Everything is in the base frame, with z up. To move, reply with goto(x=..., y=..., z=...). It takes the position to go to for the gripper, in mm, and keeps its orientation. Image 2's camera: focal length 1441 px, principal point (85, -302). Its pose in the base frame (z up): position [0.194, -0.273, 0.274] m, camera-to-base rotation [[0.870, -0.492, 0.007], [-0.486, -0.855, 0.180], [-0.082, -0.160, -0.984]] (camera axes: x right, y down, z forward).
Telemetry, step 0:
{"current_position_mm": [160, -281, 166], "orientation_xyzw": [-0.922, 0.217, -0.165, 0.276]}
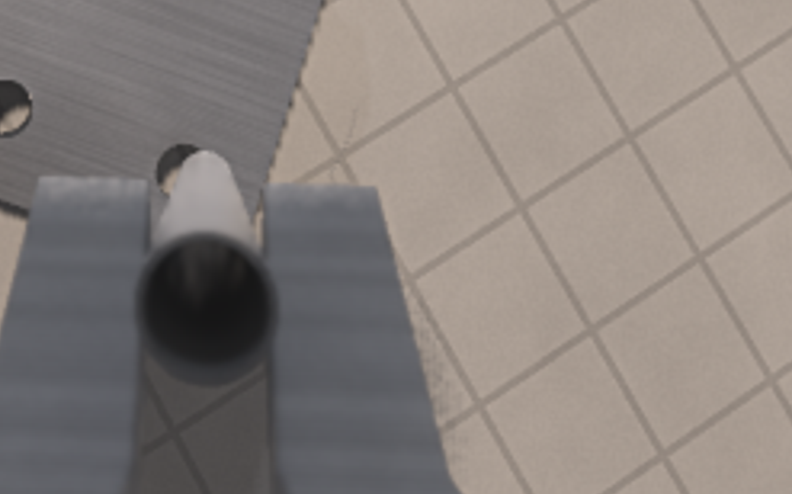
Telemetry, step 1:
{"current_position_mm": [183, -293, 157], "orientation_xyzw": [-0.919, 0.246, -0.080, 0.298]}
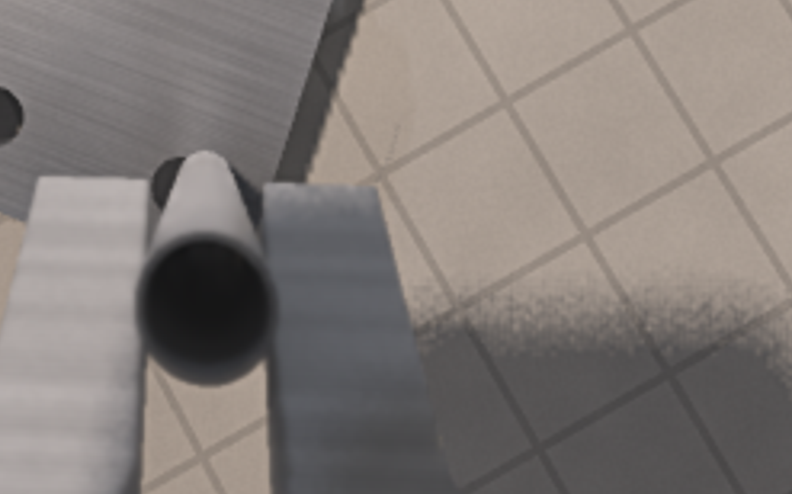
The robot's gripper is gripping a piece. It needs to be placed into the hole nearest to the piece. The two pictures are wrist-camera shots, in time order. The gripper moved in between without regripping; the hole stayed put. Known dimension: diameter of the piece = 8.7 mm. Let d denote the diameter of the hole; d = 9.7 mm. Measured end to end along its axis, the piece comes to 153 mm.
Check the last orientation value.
[-0.919, 0.246, -0.080, 0.298]
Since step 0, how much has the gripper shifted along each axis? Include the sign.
[23, -12, -9]
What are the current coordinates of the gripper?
[183, -293, 157]
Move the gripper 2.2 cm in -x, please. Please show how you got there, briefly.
Now at [183, -293, 157]
Move by [-22, 0, 0]
x: 183 - 22 = 161
y: -293 + 0 = -293
z: 157 + 0 = 157
Final answer: goto(x=161, y=-293, z=157)
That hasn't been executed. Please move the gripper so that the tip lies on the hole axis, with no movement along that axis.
goto(x=179, y=-292, z=157)
